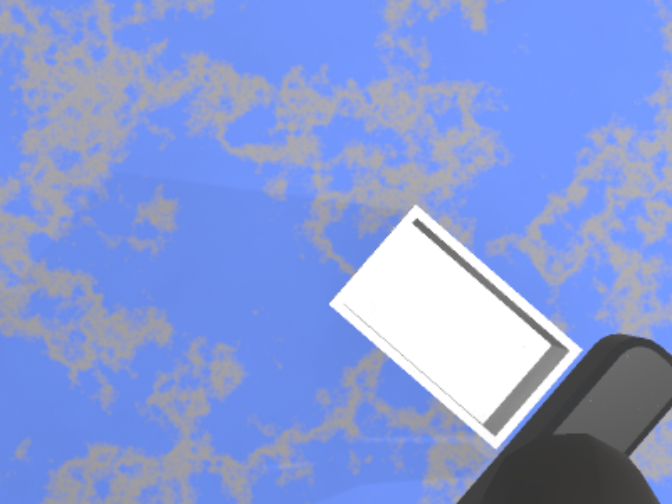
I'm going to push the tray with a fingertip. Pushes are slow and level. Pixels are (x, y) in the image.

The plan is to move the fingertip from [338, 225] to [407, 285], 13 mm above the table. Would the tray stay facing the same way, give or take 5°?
Yes
